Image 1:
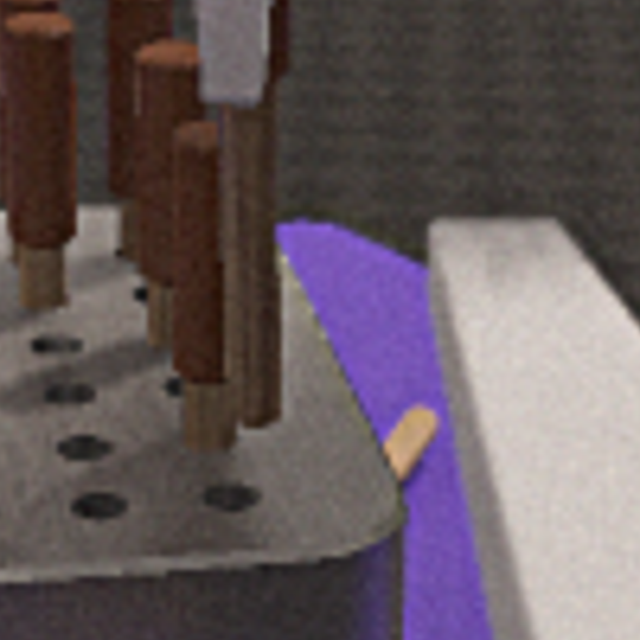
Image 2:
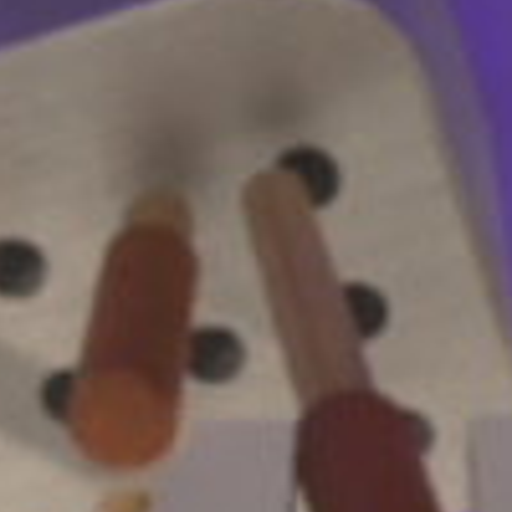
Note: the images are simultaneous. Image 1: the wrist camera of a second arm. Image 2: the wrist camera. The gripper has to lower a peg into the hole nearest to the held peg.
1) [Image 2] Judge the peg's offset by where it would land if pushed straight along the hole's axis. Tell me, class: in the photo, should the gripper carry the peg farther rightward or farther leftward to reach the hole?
It should carry it farther rightward.
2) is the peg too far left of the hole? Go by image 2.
yes
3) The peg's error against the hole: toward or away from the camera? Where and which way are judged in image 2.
Toward
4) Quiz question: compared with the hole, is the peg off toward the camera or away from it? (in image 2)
Toward it
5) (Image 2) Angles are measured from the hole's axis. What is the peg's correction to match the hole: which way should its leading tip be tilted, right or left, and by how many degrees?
Right, 9 degrees
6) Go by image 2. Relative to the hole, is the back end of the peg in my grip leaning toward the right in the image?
Yes
